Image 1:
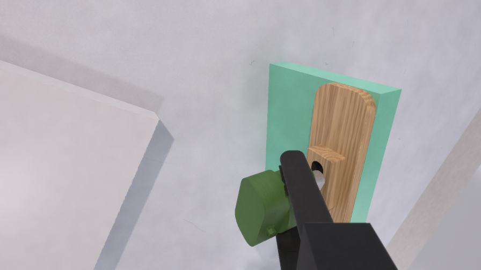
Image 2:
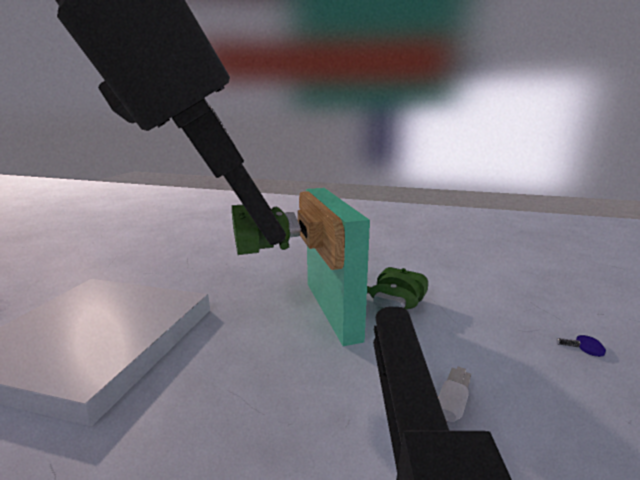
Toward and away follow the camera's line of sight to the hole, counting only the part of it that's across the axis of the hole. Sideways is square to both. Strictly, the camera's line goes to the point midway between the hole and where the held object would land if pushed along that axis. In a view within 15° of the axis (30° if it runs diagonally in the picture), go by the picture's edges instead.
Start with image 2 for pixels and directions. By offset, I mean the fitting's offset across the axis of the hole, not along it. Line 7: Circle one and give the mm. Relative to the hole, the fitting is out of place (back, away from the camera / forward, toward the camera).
Forward, toward the camera, 1.4 mm
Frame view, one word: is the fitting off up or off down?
up
